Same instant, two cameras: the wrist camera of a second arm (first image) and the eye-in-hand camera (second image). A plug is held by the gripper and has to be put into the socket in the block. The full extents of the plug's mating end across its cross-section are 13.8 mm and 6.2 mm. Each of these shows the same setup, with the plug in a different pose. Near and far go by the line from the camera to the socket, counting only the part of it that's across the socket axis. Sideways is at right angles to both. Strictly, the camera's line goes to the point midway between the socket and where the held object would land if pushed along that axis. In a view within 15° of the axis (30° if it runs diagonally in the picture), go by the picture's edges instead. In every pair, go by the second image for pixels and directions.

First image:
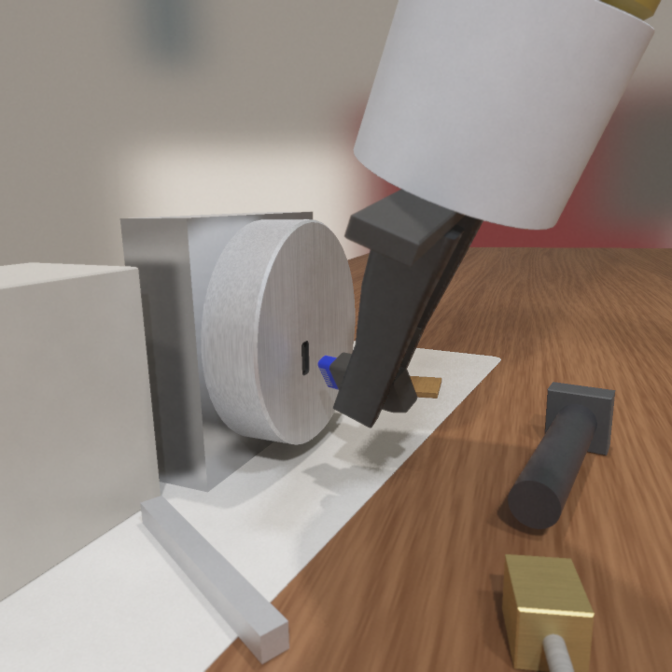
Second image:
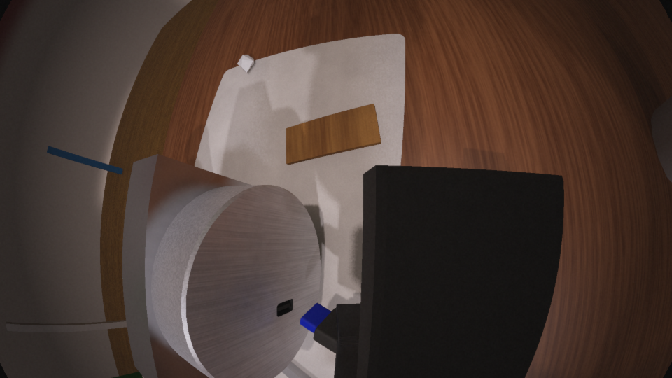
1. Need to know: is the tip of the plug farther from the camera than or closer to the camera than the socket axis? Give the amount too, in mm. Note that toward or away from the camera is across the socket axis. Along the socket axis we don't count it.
4.5 mm farther
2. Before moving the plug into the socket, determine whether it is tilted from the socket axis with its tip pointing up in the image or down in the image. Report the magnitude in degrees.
20 degrees up
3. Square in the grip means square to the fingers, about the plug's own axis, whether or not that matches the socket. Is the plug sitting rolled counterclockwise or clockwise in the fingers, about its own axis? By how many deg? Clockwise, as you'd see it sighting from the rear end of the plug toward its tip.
16 degrees counterclockwise
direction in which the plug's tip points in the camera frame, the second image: [-0.83, -0.35, 0.43]

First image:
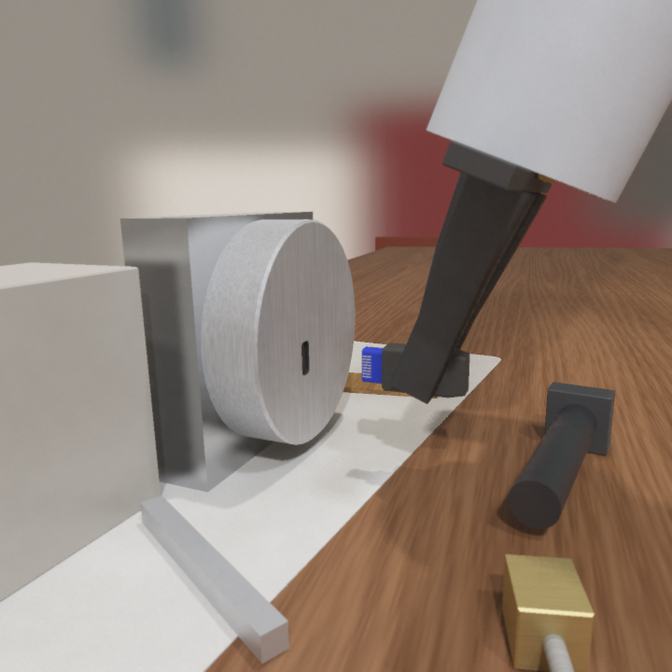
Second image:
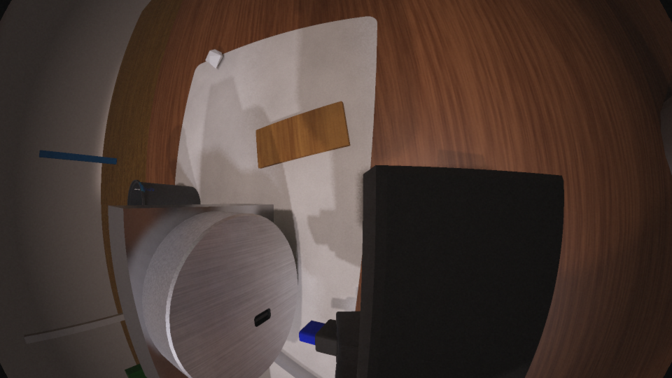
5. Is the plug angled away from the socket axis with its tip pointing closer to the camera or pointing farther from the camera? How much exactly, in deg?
0 degrees
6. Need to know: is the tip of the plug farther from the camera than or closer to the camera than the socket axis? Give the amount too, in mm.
0.0 mm
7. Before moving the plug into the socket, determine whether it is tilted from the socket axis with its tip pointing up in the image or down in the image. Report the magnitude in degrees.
0 degrees
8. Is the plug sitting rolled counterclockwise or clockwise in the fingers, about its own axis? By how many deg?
0 degrees
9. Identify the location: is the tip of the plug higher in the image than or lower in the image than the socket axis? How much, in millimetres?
0.0 mm
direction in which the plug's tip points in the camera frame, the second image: [-0.93, 0.00, 0.37]

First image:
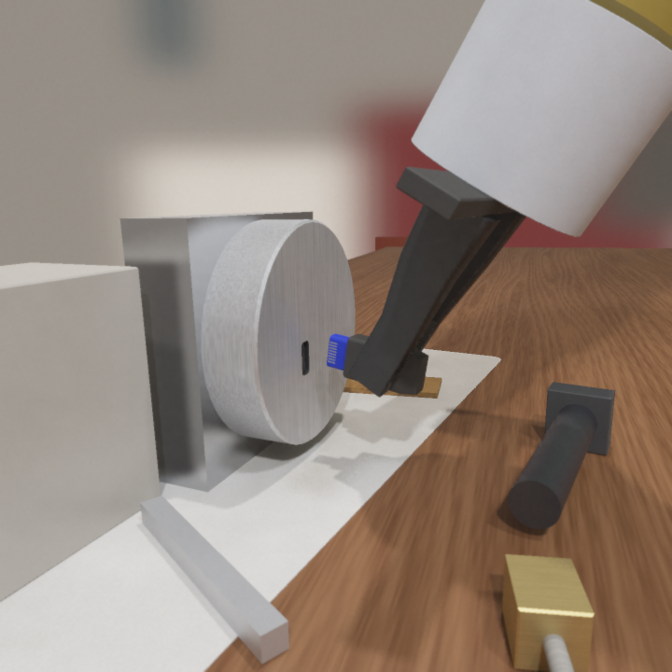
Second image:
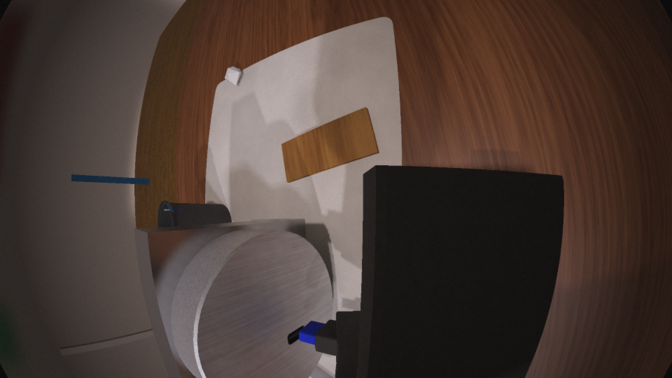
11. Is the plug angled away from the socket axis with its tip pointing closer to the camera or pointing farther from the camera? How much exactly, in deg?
9 degrees closer
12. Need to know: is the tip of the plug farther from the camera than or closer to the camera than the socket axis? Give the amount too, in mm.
6.3 mm closer
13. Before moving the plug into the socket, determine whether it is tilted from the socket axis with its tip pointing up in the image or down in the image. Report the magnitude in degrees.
2 degrees down
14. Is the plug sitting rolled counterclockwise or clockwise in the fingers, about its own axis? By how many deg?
2 degrees clockwise
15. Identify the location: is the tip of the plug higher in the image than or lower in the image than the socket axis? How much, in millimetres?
3.8 mm higher
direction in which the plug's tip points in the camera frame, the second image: [-0.93, 0.00, 0.37]

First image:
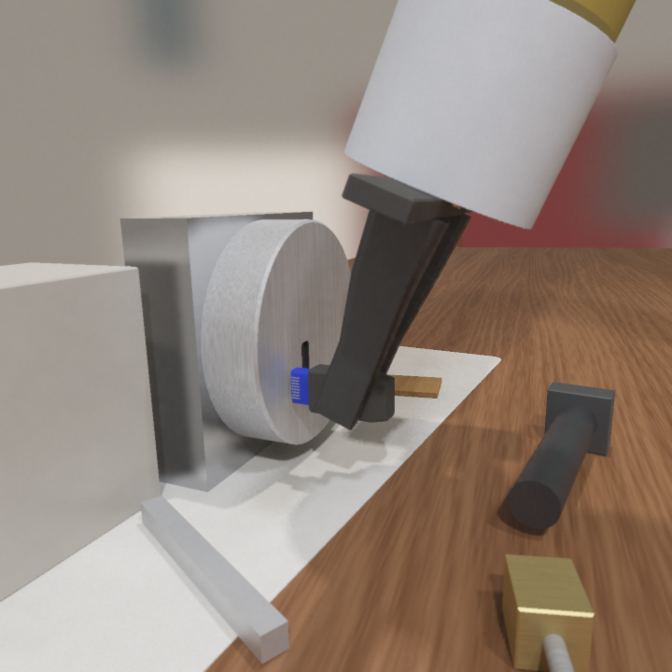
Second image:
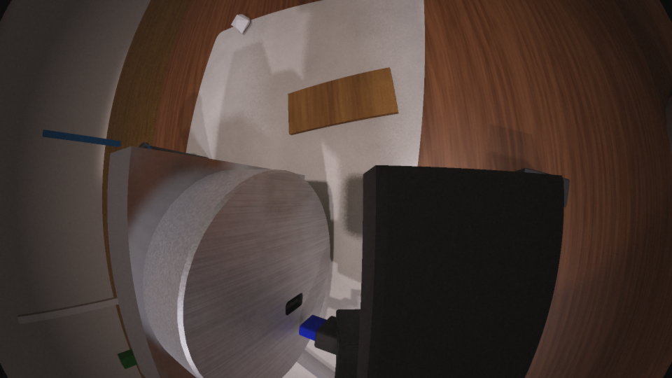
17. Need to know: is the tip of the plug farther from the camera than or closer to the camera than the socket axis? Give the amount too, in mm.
13.8 mm farther
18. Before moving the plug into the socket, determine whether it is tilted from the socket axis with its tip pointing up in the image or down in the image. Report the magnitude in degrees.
4 degrees up
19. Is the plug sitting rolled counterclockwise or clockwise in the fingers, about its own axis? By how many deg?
0 degrees
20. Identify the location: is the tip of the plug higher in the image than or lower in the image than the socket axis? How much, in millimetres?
7.8 mm lower
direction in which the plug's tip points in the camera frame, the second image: [-0.92, -0.13, 0.38]

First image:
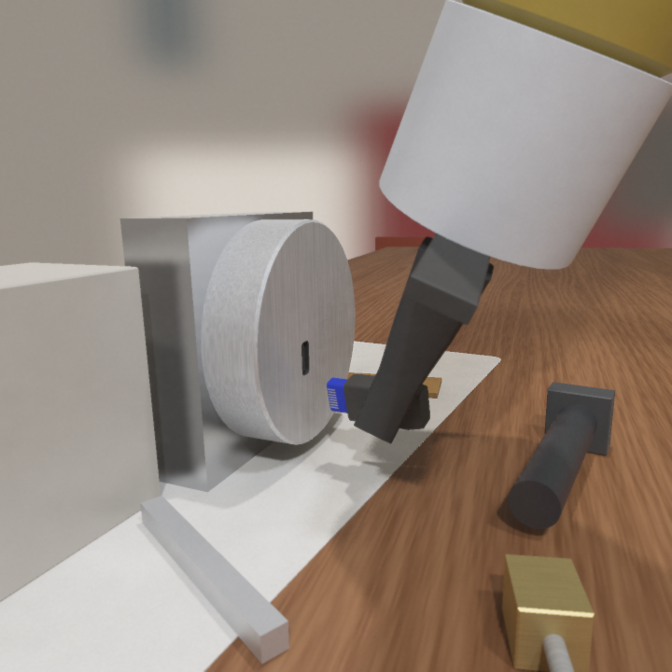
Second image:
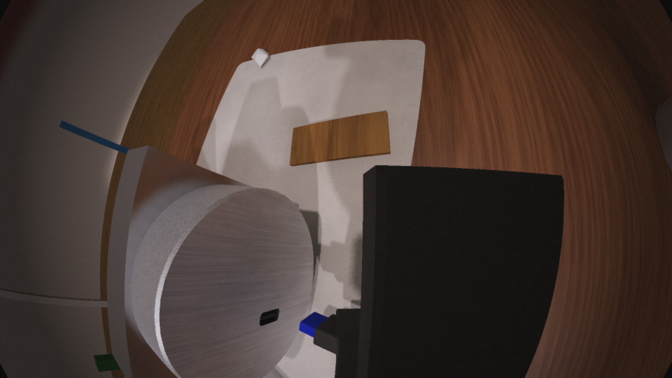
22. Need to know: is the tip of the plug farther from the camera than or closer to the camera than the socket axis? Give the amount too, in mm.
13.1 mm farther
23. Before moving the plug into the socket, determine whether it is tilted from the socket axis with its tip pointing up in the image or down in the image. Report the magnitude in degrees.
6 degrees up
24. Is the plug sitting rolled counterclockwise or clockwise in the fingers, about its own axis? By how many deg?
0 degrees
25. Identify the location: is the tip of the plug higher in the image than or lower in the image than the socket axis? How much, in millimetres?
5.1 mm higher
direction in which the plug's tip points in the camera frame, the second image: [-0.88, -0.17, 0.45]

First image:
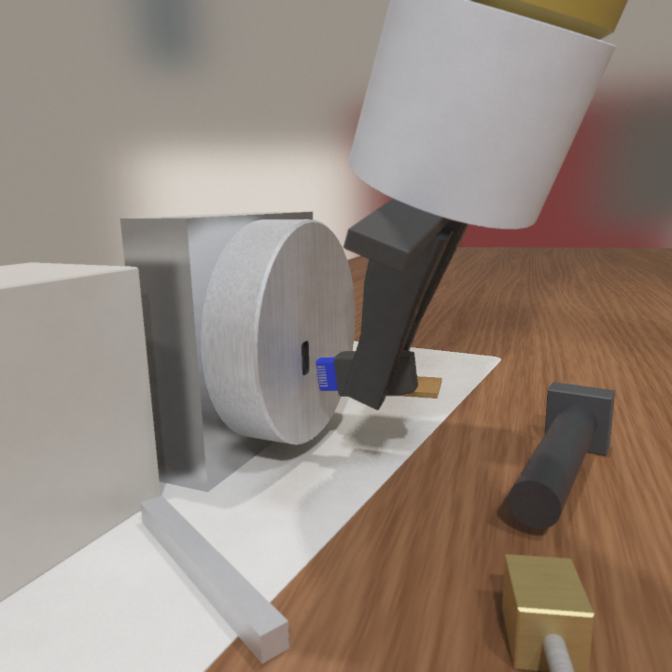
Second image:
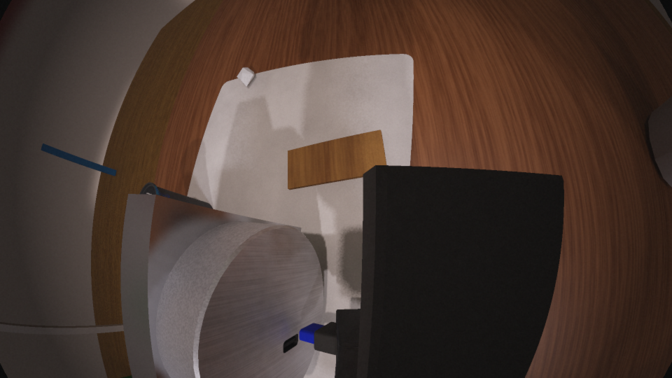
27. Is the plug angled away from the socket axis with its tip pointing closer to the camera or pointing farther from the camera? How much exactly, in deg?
7 degrees farther
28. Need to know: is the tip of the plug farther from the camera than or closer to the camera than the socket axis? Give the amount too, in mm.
4.9 mm farther
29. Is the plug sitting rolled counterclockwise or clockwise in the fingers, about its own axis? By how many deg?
10 degrees clockwise
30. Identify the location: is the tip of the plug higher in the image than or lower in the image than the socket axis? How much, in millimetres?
8.2 mm higher
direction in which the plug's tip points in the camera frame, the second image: [-0.90, 0.07, 0.44]
